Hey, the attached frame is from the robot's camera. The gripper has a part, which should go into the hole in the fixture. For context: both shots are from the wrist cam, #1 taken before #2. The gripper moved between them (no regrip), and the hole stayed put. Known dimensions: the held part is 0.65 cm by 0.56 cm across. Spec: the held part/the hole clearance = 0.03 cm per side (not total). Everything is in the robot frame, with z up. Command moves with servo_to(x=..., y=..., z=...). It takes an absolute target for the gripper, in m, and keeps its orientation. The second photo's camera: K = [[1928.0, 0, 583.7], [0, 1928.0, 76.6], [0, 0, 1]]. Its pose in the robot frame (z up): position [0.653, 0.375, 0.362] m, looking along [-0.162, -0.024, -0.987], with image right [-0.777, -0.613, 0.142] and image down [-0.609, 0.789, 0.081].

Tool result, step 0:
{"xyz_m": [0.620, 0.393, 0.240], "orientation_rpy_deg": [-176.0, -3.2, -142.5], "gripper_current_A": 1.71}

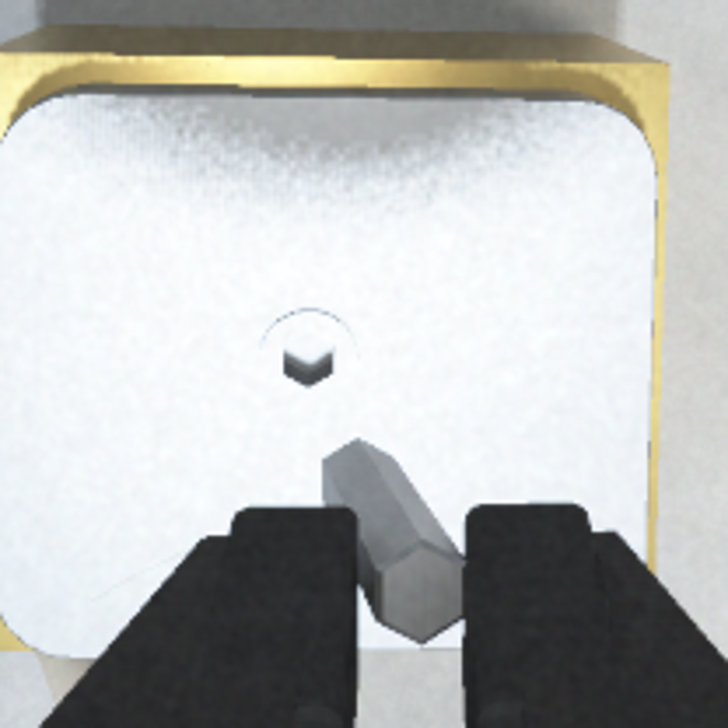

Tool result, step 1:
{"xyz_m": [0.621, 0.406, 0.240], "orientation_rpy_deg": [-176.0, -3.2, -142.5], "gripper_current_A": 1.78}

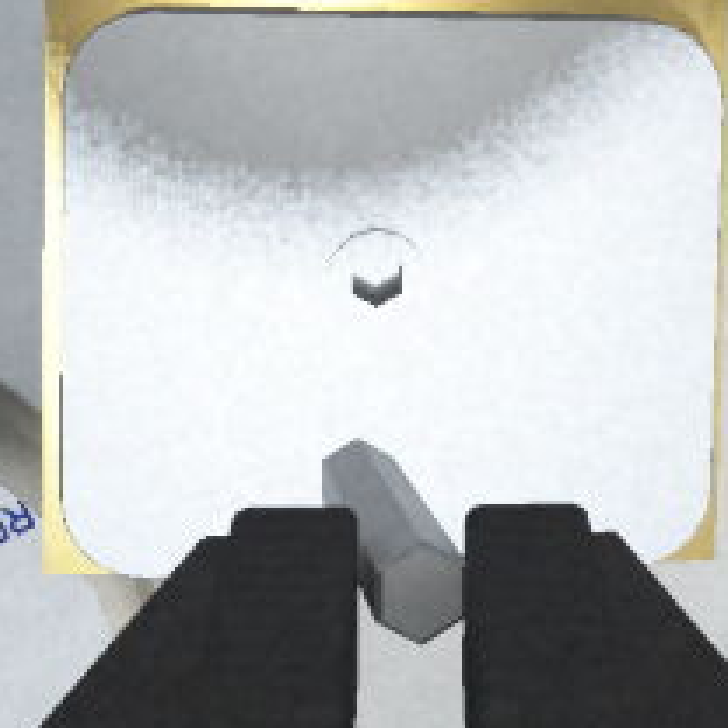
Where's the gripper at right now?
[0.621, 0.406, 0.240]

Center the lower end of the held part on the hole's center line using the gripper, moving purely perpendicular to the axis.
servo_to(x=0.617, y=0.403, z=0.240)

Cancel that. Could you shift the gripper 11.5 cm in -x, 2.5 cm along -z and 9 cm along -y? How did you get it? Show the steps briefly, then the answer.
Now at [0.621, 0.406, 0.240]
Move by [-0.115, -0.090, -0.025]
x: 0.621 - 0.115 = 0.506
y: 0.406 - 0.090 = 0.316
z: 0.240 - 0.025 = 0.215
So: servo_to(x=0.506, y=0.316, z=0.215)
